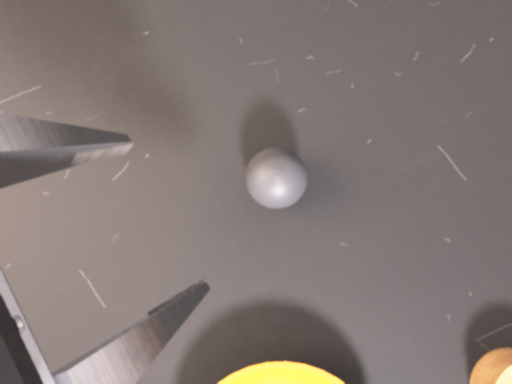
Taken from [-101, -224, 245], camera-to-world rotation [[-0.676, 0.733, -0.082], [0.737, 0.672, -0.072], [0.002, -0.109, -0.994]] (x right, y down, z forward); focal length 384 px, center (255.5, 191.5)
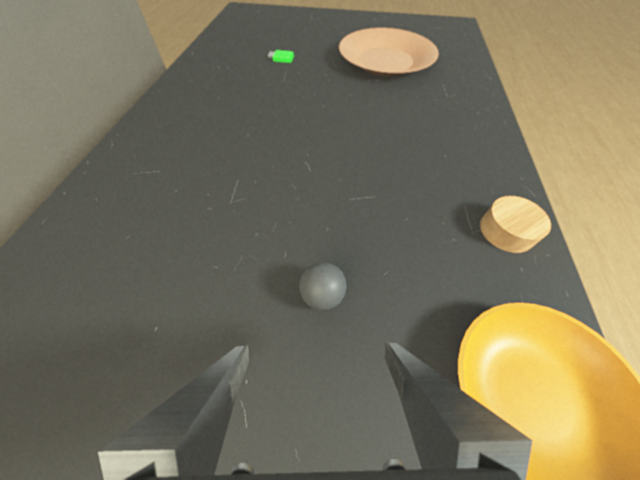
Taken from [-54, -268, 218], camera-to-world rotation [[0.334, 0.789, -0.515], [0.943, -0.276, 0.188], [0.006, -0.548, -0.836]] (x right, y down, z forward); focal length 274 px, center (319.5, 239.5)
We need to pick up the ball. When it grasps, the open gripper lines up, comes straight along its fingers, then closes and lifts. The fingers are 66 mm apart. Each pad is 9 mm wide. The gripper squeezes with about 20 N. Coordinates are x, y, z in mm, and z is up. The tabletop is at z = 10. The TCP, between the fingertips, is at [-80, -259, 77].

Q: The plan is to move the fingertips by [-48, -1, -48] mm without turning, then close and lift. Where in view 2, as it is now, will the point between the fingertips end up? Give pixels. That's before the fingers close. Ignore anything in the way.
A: [294, 299]

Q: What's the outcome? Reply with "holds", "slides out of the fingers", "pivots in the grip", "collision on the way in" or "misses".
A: collision on the way in

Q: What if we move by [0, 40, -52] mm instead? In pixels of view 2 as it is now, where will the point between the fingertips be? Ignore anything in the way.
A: [373, 347]

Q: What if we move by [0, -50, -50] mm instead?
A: [238, 398]

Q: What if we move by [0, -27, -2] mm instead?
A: [263, 372]

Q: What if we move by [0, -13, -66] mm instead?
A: [299, 378]

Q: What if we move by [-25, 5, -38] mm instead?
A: [312, 322]

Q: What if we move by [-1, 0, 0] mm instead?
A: [316, 350]

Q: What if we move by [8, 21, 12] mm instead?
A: [367, 346]
